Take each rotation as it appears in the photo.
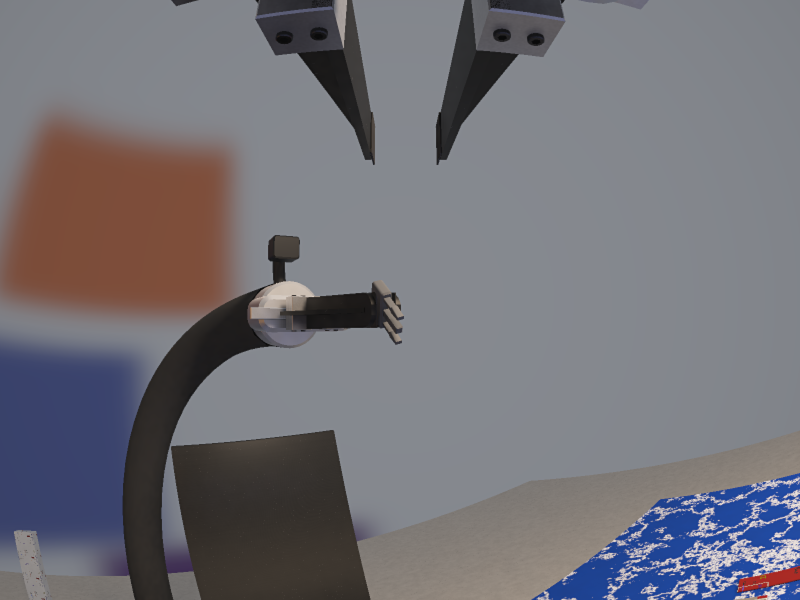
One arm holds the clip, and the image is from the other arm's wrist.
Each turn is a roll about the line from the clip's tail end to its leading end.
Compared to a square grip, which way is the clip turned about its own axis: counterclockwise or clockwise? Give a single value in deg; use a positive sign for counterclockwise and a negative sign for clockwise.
+18

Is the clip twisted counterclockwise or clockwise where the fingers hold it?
counterclockwise
